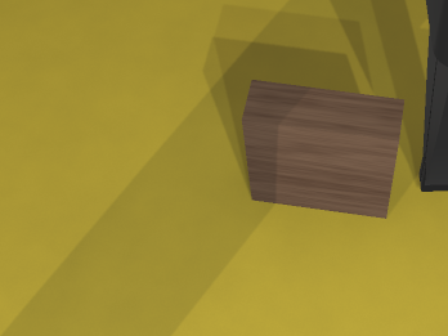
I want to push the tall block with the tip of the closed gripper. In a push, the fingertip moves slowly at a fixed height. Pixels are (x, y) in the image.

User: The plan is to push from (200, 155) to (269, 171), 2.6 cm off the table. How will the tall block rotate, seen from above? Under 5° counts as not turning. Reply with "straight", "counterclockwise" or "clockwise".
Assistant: counterclockwise
